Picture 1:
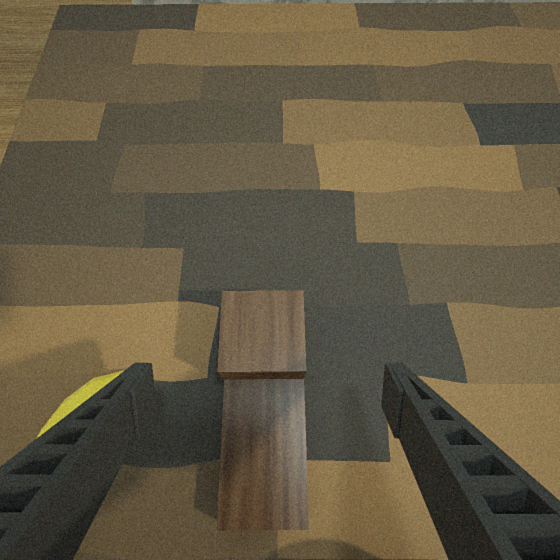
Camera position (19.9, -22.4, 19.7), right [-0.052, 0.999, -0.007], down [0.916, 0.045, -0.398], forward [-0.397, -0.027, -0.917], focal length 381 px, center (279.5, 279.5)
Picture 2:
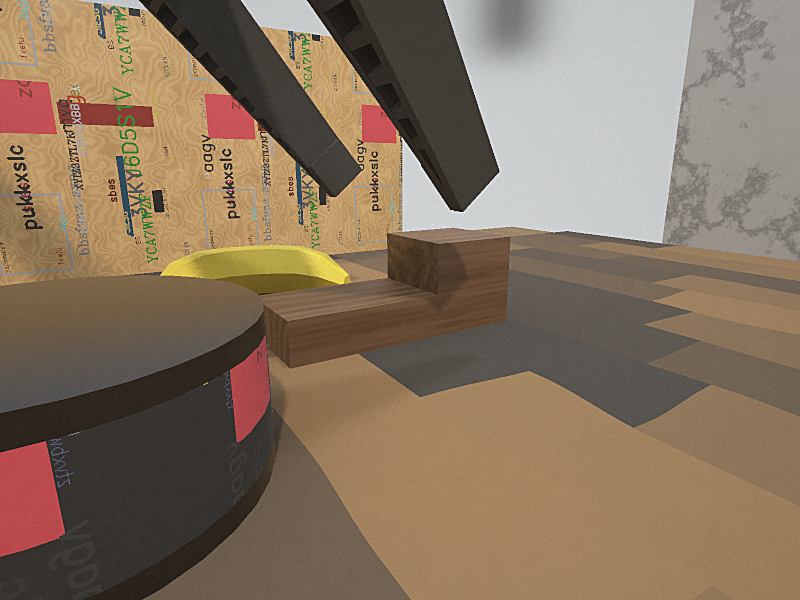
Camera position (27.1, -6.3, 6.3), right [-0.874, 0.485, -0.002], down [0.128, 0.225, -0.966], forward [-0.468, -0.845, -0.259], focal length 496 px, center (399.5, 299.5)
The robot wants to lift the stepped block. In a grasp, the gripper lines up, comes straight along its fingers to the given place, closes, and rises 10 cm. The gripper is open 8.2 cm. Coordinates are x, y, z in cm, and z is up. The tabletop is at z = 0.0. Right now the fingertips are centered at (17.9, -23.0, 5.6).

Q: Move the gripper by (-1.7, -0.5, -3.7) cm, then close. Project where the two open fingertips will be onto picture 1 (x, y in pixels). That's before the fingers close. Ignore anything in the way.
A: (176, 357) and (351, 358)

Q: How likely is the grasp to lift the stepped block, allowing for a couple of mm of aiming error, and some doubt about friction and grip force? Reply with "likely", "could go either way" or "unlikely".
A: likely

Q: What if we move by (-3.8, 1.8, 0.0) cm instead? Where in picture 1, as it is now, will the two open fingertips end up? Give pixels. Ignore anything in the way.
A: (217, 288) and (423, 288)

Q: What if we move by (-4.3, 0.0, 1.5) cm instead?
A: (163, 258) and (386, 258)
